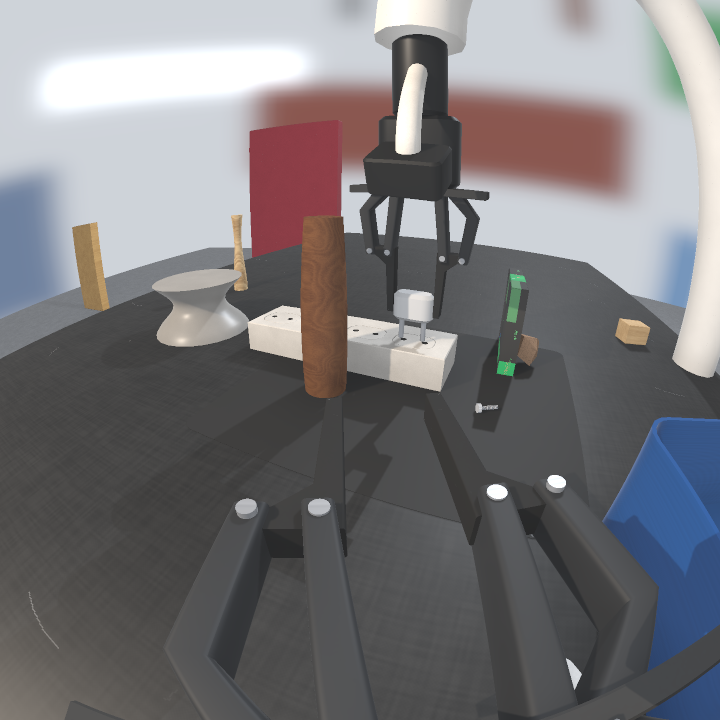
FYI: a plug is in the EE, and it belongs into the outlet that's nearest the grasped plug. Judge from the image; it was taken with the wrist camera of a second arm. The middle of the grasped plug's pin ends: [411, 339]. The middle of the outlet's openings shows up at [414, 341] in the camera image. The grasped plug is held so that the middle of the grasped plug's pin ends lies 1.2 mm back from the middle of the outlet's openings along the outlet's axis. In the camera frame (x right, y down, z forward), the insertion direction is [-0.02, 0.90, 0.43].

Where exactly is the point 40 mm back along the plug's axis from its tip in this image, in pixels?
[414, 294]
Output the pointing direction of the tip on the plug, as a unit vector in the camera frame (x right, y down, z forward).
[-0.01, 0.89, 0.45]
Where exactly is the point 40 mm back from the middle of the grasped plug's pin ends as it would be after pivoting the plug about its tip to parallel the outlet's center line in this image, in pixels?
[414, 293]
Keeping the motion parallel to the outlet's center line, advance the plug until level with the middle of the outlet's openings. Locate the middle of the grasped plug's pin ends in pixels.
[411, 340]
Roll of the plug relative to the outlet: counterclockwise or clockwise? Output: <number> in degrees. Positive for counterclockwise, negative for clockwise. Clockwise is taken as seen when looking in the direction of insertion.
0
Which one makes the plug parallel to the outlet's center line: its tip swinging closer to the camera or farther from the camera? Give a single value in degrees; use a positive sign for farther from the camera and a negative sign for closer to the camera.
-1
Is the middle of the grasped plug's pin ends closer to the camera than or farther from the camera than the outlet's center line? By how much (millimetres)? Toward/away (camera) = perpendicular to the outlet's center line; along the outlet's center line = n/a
Can't tell exactly from this view: somewhere between 6 mm closer and 4 mm farther. I'd look again from closer, or from another side.
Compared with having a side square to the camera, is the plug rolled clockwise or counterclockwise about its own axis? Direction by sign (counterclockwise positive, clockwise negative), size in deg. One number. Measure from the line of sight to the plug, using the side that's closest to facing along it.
-15
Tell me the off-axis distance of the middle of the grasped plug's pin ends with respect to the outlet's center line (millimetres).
3 mm
